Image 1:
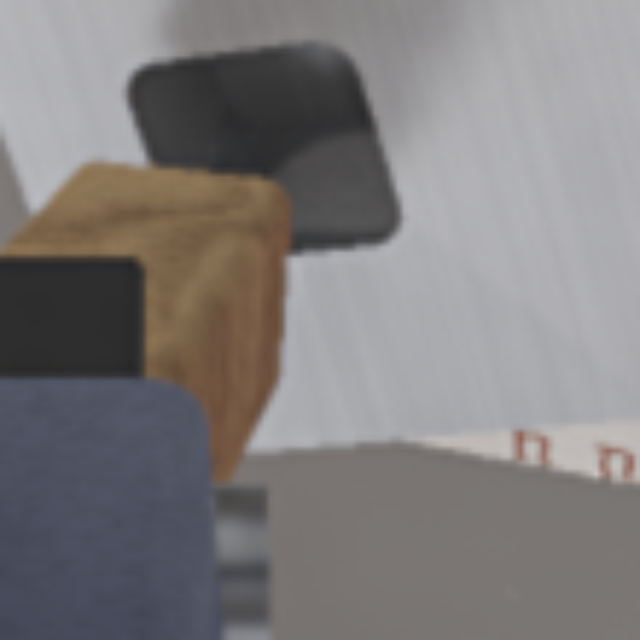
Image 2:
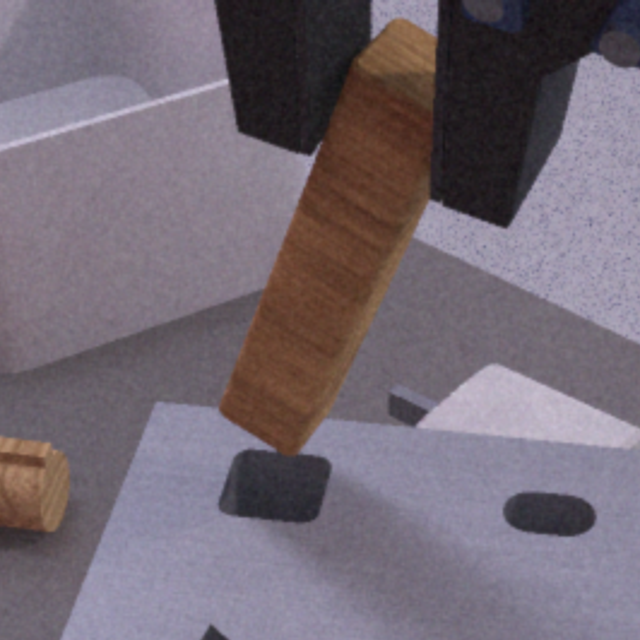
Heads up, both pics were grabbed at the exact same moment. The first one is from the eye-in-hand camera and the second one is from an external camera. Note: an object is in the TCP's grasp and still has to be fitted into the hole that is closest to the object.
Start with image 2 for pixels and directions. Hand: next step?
Tilt the object's tail end 18 degrees to the left and 12 degrees further from the camera, pivoting on its leading end. Twist it 16 degrees anticlockwise, as seen from its tail end. Shift the object 3.2 mm nearer to the camera. Then guide it straight in.
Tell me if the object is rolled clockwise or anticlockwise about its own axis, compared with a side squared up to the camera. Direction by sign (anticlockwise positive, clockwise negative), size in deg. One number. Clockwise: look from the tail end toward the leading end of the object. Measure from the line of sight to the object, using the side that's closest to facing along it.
-11
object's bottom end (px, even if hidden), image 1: [175, 278]
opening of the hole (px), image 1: [263, 154]
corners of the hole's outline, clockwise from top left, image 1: [114, 67], [348, 36], [413, 242], [184, 266]
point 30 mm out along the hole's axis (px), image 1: [158, 461]
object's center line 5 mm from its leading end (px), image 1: [160, 301]
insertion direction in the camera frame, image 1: [0.25, -0.44, 0.86]
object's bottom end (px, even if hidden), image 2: [274, 410]
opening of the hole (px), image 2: [275, 485]
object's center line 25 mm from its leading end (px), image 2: [321, 301]
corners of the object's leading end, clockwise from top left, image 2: [258, 363], [328, 407], [290, 458], [218, 413]
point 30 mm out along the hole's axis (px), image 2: [265, 329]
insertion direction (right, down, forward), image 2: [-0.01, 0.71, 0.71]
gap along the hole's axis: 12.4 mm
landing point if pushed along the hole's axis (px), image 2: [278, 471]
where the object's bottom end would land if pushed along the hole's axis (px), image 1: [218, 163]
